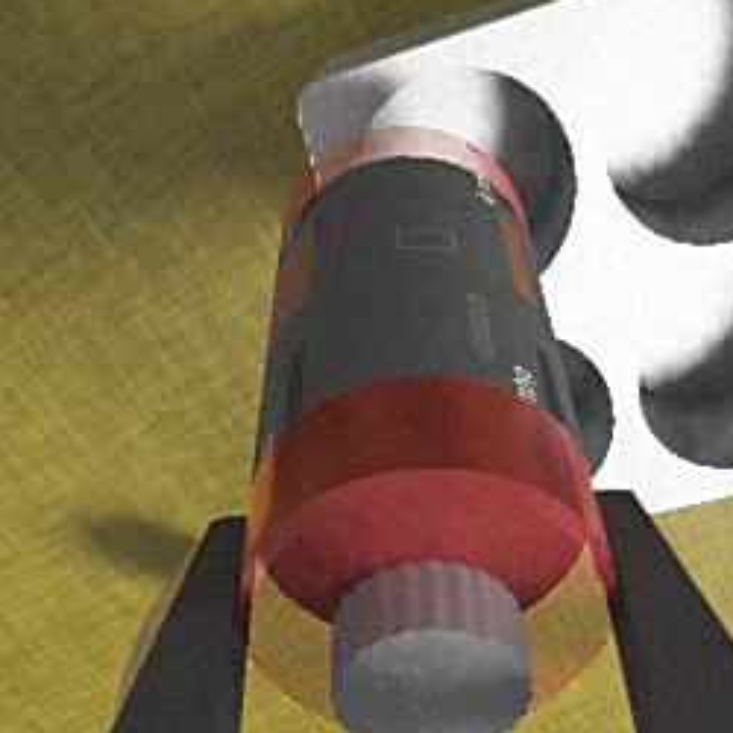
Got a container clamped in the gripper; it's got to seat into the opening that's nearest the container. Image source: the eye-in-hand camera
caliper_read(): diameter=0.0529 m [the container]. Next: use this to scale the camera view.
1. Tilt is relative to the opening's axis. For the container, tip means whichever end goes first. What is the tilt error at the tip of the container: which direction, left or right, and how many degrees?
Left, 3°
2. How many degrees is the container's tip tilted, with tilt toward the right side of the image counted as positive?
-3°
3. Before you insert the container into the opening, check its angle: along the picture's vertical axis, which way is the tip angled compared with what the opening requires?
Up
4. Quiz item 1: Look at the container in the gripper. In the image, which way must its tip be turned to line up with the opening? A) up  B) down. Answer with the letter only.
B
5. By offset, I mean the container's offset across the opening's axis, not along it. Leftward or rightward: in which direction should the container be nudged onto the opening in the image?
Rightward
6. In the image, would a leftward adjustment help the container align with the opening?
No
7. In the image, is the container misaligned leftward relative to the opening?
Yes
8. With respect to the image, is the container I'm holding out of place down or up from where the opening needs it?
down
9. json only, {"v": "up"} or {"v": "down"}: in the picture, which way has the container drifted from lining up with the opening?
{"v": "down"}
